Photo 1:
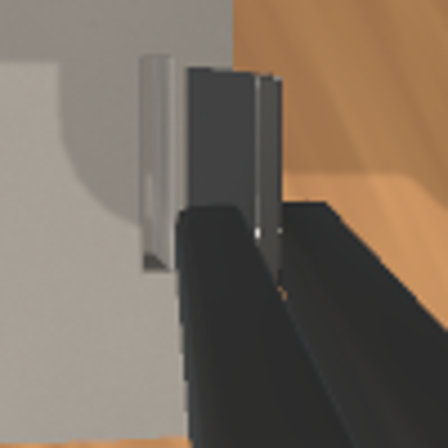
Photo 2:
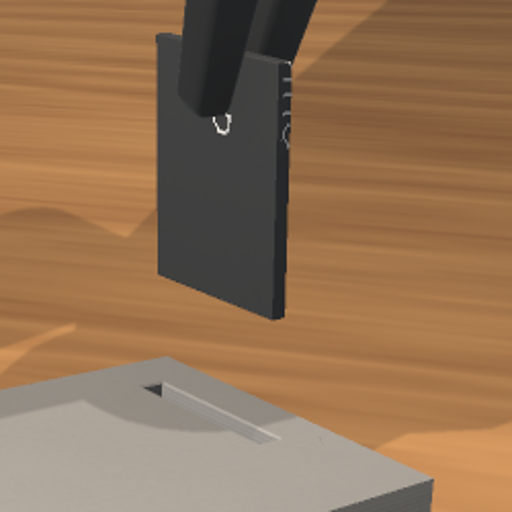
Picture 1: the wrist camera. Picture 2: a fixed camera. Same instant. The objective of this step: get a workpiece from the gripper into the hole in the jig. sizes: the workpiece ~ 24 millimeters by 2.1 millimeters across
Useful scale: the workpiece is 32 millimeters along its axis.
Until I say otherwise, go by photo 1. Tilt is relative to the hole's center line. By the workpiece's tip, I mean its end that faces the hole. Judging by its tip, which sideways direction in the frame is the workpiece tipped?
Right
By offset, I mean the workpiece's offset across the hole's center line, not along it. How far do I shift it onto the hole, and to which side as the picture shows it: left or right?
0.9 mm to the left
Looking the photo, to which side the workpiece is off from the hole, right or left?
Right
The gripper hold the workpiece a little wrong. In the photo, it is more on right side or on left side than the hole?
Right side
